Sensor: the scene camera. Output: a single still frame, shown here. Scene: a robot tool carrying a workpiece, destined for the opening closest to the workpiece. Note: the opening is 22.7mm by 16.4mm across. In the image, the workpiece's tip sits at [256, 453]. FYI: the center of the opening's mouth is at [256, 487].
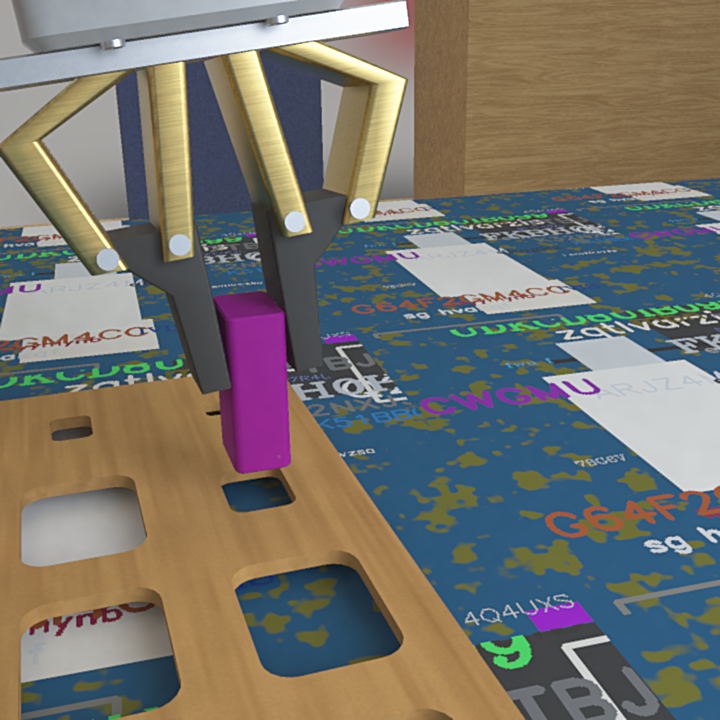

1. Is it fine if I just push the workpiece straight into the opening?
Yes. It's lined up and straight, so guide it straight in.
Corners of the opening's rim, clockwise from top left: [215, 472], [277, 462], [299, 503], [232, 514]
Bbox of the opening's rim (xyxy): [215, 462, 299, 514]
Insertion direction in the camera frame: [0.01, 0.93, 0.36]
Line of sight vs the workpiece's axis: 64.0°
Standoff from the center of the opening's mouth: 9.7 mm
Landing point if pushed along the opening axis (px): [258, 488]
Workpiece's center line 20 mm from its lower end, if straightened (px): [251, 378]
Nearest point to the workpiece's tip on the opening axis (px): [254, 452]
